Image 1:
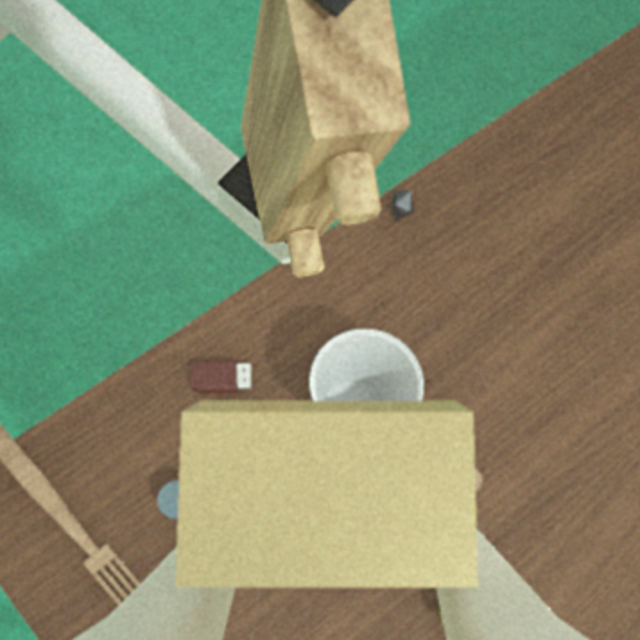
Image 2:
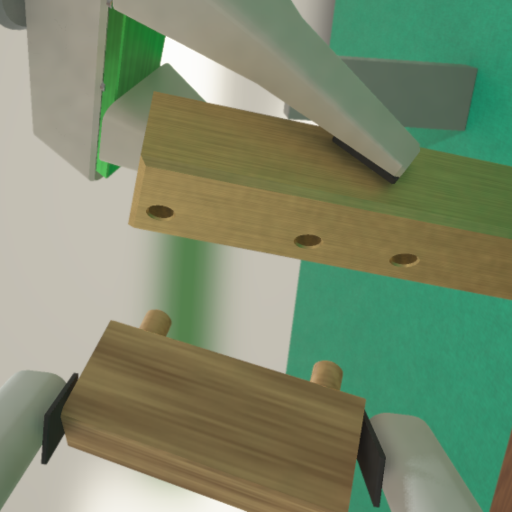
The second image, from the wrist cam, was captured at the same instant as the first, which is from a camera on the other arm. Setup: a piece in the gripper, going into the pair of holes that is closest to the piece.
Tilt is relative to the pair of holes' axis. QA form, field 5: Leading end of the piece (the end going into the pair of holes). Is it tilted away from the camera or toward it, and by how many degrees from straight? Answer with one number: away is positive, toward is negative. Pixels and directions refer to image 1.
15.3°

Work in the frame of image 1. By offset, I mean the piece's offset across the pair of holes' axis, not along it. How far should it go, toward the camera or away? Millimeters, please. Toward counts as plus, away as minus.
+2.9 mm

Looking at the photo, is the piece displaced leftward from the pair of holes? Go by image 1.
Yes

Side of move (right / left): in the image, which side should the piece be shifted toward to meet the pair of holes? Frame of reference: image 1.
Right

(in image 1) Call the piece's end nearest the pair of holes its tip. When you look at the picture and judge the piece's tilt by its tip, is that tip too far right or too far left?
The tip is too far right.

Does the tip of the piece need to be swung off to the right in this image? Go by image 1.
No.

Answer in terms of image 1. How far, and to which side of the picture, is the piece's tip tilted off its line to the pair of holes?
11.1° to the right
